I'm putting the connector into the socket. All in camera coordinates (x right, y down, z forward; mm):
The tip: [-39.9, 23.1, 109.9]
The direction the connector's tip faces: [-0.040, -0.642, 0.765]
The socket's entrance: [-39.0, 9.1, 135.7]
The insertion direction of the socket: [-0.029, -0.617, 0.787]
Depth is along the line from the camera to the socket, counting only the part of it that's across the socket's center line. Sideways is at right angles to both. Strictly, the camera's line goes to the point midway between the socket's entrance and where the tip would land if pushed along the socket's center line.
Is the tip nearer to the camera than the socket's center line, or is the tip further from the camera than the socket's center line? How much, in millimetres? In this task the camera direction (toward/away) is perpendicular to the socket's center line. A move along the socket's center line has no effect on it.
4 mm nearer

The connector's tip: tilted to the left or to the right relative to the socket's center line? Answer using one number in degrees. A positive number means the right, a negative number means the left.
-1.4

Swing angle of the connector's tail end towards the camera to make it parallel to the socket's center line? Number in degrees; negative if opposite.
1.5

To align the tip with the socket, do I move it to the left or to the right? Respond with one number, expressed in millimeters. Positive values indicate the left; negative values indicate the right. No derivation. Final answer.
-3
